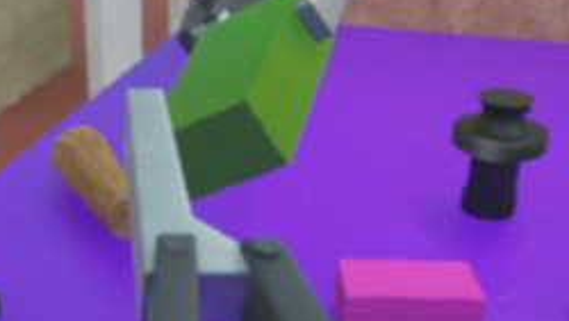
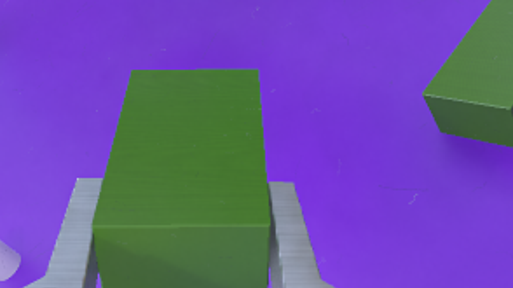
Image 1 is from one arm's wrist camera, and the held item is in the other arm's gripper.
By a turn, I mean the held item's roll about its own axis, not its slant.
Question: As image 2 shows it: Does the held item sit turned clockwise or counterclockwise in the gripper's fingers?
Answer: counterclockwise
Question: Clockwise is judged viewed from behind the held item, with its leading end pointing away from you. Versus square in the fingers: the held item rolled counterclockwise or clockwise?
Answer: counterclockwise
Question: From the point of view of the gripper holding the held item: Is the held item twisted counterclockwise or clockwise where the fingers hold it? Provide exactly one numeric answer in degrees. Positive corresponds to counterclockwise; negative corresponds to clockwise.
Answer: 3
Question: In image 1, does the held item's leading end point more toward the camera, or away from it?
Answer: toward
